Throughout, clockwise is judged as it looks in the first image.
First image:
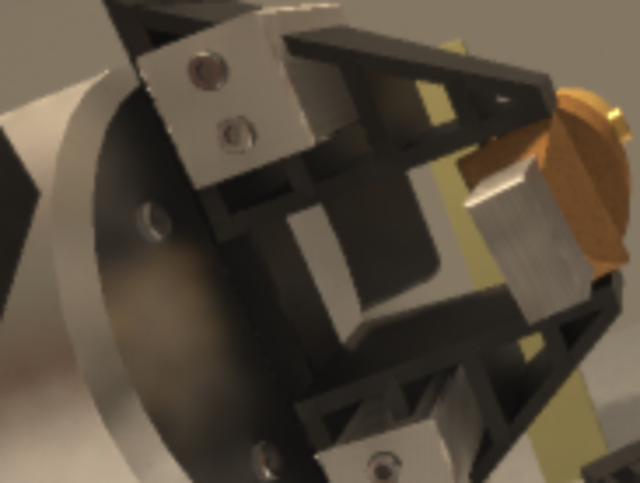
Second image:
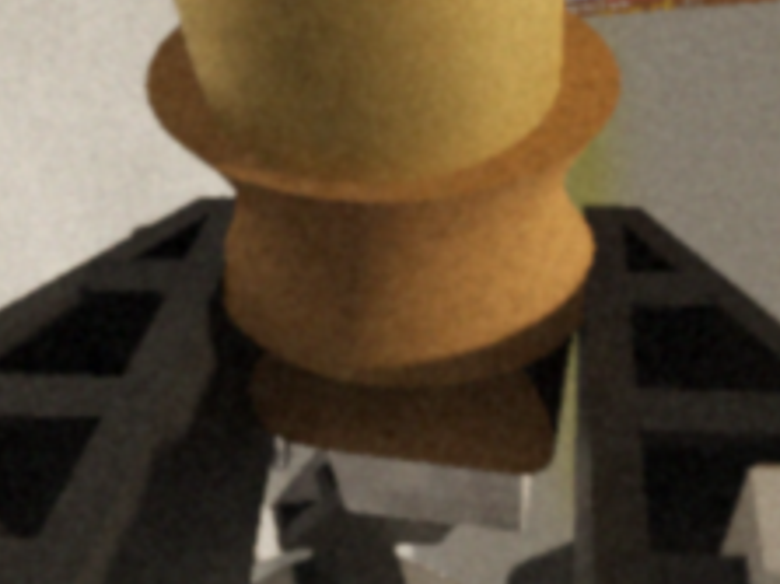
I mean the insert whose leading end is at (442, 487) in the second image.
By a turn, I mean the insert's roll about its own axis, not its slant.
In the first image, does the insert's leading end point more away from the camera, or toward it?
toward

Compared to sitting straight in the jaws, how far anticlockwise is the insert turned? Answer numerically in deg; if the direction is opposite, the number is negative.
7

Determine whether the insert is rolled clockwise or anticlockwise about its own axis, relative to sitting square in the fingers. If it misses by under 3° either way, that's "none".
anticlockwise
